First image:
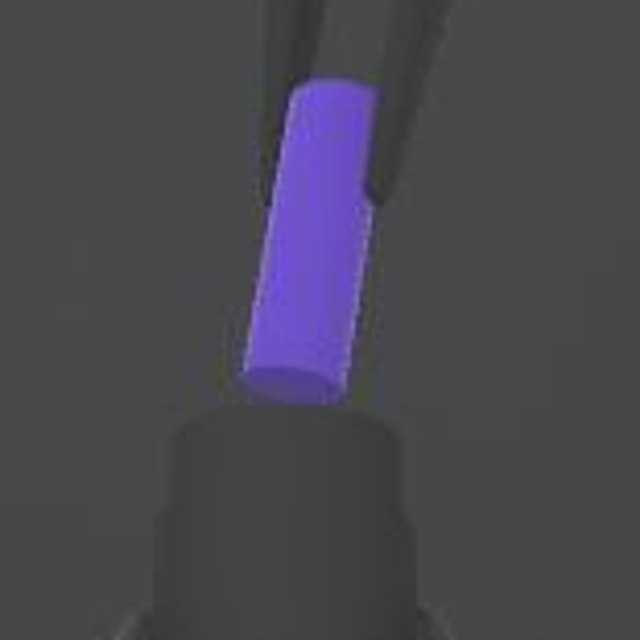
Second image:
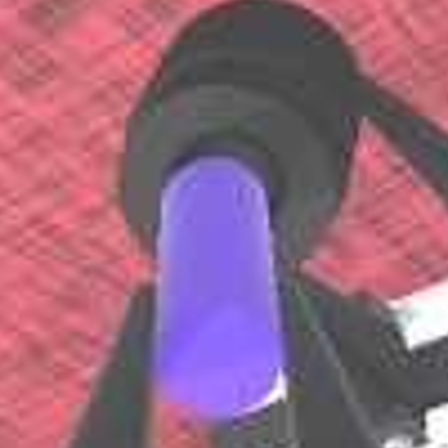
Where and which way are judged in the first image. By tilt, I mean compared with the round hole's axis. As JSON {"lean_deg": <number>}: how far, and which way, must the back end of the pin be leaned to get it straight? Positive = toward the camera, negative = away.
{"lean_deg": -4}
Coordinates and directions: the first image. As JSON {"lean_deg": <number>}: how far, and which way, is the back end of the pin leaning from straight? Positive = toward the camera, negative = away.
{"lean_deg": 4}
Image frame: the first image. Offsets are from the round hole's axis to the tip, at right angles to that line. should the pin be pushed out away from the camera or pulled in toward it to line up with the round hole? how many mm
pulled in toward the camera, 2 mm
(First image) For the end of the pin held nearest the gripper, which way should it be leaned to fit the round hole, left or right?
left
